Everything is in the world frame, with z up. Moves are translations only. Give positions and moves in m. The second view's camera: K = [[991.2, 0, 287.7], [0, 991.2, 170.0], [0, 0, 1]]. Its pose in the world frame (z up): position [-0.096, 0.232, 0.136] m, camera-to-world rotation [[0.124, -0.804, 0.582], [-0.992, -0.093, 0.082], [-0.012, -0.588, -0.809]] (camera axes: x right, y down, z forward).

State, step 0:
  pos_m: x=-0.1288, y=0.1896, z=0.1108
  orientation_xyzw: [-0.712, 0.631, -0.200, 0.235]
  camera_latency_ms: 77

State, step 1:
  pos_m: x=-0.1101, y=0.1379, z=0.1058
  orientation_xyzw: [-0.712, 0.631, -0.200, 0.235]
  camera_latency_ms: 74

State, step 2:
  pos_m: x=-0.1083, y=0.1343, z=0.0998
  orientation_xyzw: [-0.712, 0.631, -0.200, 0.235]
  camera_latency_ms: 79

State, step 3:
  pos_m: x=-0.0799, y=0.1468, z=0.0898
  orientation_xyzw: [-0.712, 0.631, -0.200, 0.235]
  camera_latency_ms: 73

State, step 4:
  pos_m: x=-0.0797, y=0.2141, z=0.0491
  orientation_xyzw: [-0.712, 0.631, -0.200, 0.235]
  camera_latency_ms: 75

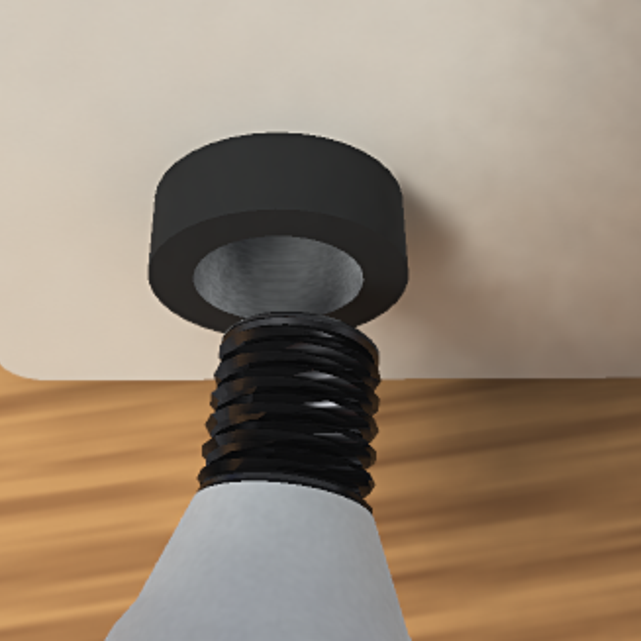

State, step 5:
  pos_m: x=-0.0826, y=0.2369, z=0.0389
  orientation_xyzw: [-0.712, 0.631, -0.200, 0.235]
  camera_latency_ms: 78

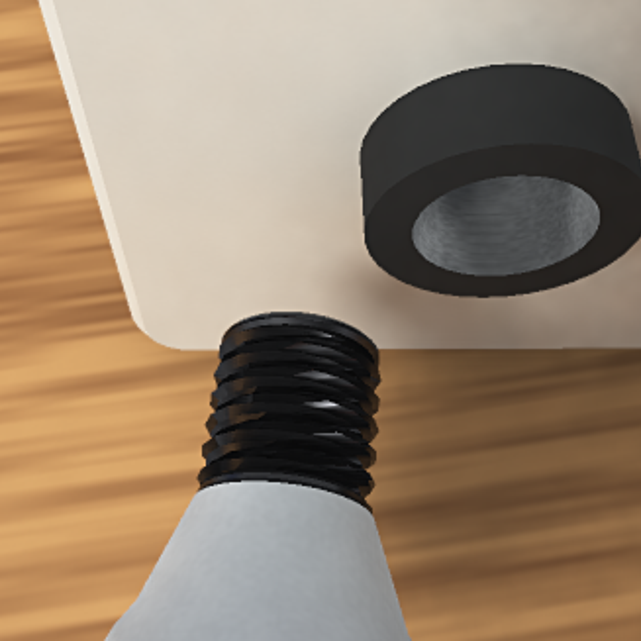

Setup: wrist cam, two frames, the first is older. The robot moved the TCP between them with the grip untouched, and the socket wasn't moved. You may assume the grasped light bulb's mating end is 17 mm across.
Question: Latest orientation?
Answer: [-0.712, 0.631, -0.200, 0.235]
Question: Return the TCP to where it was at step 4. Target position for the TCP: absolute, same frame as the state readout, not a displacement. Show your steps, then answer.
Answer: Now at x=-0.0826, y=0.2369, z=0.0389
Move by x=0.0029, y=-0.0228, z=0.0102
x: -0.0826 + 0.0029 = -0.0797
y: 0.2369 - 0.0228 = 0.2141
z: 0.0389 + 0.0102 = 0.0491
Answer: x=-0.0797, y=0.2141, z=0.0491
